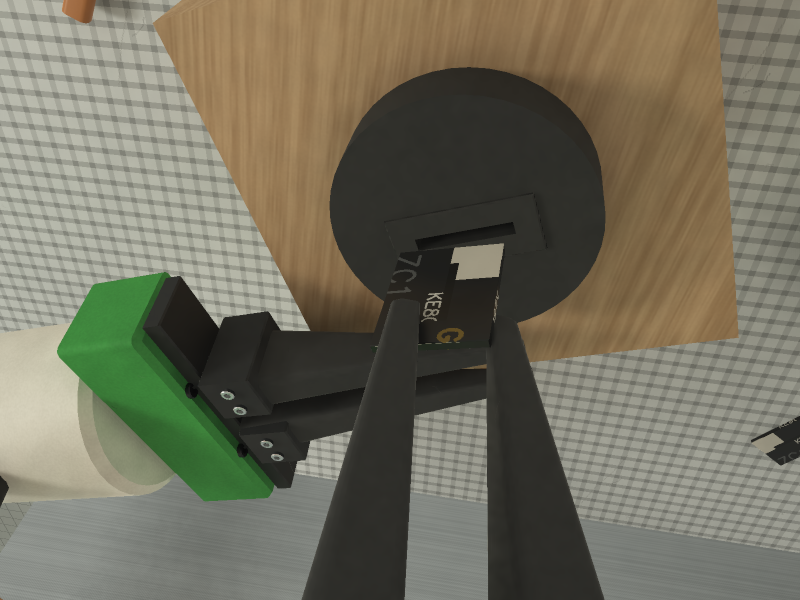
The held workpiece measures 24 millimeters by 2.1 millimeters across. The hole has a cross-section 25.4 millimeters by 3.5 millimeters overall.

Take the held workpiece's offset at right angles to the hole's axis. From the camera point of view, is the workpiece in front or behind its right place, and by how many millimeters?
In front, 6.9 mm
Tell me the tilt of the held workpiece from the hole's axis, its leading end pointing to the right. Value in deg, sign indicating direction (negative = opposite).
2
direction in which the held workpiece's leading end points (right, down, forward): [0.19, -0.63, 0.75]
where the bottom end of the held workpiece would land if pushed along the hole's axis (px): [459, 212]
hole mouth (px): [464, 236]
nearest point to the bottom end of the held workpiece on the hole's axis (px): [457, 276]
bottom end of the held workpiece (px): [452, 251]
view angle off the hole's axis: 34°
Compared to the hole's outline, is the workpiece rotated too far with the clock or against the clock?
with
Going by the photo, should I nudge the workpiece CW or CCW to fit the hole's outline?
Nudge it 4° CCW.
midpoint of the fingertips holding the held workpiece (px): [453, 314]
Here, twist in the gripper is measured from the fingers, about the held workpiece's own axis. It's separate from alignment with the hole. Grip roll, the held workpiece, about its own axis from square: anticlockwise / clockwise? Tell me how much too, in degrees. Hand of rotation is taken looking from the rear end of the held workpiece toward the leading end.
anticlockwise, 23°
